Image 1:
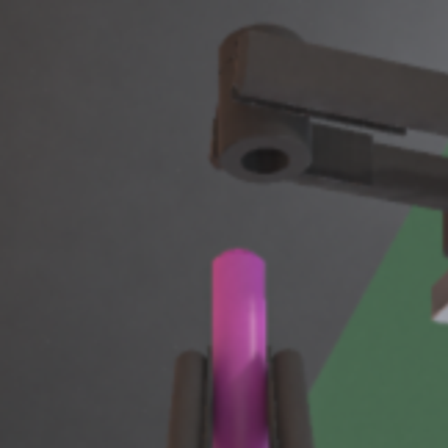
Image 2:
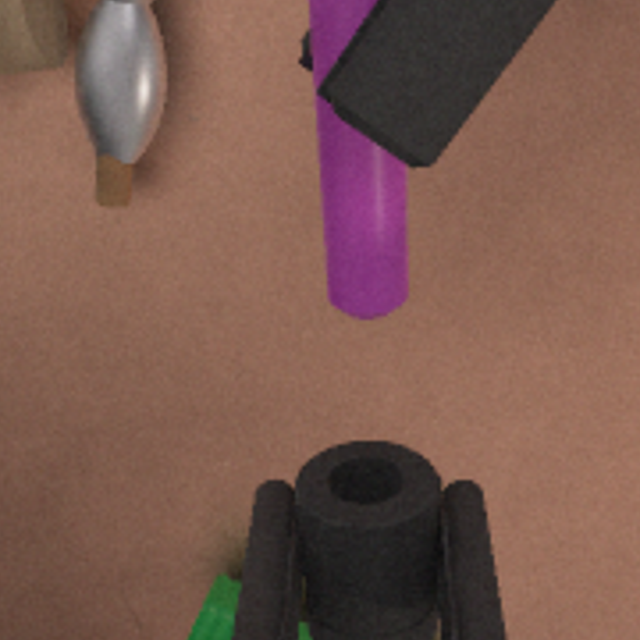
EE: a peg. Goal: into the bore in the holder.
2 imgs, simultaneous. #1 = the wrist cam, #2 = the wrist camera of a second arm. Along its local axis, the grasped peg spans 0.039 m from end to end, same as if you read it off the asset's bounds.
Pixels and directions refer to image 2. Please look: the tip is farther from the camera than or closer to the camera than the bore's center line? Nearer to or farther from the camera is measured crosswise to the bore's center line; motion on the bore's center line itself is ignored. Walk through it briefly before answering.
Image 2: tip at (368, 306), bore at (366, 479)
Image 1: tip at (238, 256), bore at (265, 161)
Let g be the gap along the axis, d the offset away from image 2's camera, and s the offset to the right in image 2
s ≈ 1.1 mm
In image 2 it looks 19.3 mm out along the axis: 0.8 g + 0.61 d = 19.3
In image 1 it looks -5.1 mm across the axis (right is positive): -0.97 d + 0.23 s = -5.1
Solving: g = 19.9 mm, d = 5.5 mm
Final answer: Farther

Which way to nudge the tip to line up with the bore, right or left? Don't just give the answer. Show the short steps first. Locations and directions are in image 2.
Tip at (368, 306), bore at (366, 479)
Gap along the axis ≈ 20.1 mm
Pushed straight in, it lands at (374, 452)
Its miss has a component of 9.3 px right
Scale that way ≈ 8.31 px/mm
Offset = 9.3 / 8.31 = 1.1 mm
Final answer: Left

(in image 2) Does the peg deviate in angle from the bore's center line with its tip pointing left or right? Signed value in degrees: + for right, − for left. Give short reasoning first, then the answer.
Tip at (368, 306)
30 mm back along its center line: (357, 23)
If it were straight, that would be at (357, 23)
The difference has a component of 0.0 px left
At about 10.57 px/mm, that's 0.0 / 10.57 = 0.0 mm
Its tail end leans asin(0.0 / 30) = 0° that way
Final answer: 0
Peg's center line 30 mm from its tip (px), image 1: (240, 424)
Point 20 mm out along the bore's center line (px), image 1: (267, 261)
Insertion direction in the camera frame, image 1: [-0.01, -0.96, 0.29]
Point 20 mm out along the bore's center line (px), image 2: (359, 331)
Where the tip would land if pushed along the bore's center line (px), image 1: (236, 155)

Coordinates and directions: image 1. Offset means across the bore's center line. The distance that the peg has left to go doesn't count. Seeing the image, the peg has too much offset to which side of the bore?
The left

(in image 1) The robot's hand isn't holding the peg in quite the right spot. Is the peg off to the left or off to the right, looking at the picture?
It's off to the left.
